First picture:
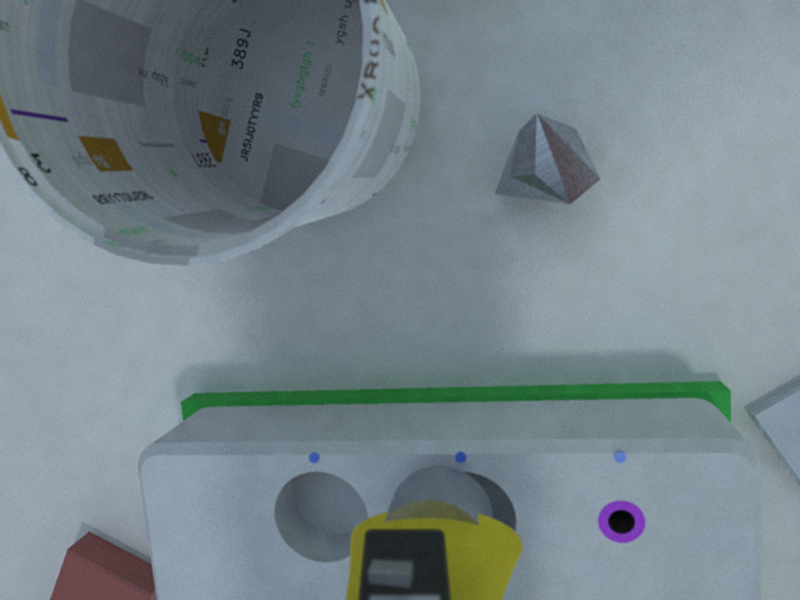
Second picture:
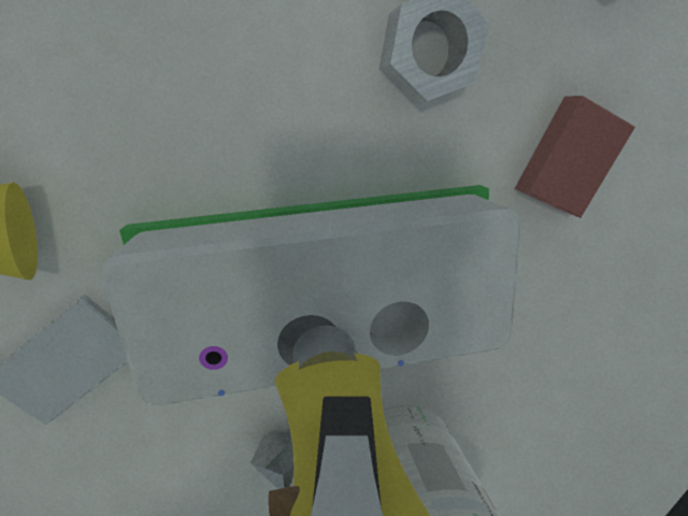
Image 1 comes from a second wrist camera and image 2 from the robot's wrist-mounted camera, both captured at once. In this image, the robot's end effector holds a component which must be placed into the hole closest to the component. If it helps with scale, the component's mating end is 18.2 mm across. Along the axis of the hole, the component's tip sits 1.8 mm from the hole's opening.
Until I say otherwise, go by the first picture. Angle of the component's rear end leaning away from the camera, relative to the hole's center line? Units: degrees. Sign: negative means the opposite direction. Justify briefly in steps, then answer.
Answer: If it were straight, the component would be seen about 28° from end-on
It's seen about 28° from end-on
Its rear end leans 28 - 28 = 0°
Answer: 0
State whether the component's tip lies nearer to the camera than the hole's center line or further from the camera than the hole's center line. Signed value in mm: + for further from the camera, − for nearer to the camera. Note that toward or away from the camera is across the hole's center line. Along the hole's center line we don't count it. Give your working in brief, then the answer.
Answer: The first picture: leading end at [441, 511], hole at [464, 519]
The second picture: leading end at [323, 351], hole at [309, 343]
Let g be the gap along the axis, d the offset away from the first picture's camera, and s the offset to the right in the first picture
s ≈ -4.3 mm
In the first picture it looks -0.5 mm out along the axis: 0.47 g + 0.88 d + 0.03 s = -0.5
In the second picture it looks 3.1 mm out along the axis: 0.53 g - 0.82 d - 0.21 s = 3.1
Solving: g = 1.9 mm, d = -1.4 mm
Answer: -1.4
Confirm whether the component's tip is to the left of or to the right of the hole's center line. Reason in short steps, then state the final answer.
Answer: Leading end at [441, 511], hole at [464, 519]
Gap along the axis ≈ 1.8 mm
Pushed straight in, it lands at [443, 506]
Its miss has a component of 23.9 px to the left
Scale that way ≈ 5.55 px/mm
Offset = 23.9 / 5.55 = 4.3 mm
Answer: Left
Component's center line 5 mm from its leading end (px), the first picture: [438, 525]
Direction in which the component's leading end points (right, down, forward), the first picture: [0.17, -0.17, 0.97]
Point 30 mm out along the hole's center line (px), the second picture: [319, 415]
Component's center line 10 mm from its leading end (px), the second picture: [327, 372]
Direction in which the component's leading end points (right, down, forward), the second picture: [-0.16, -0.34, 0.93]
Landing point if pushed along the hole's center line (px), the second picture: [323, 348]
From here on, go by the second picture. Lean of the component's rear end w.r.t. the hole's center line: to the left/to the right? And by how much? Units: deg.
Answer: 0°
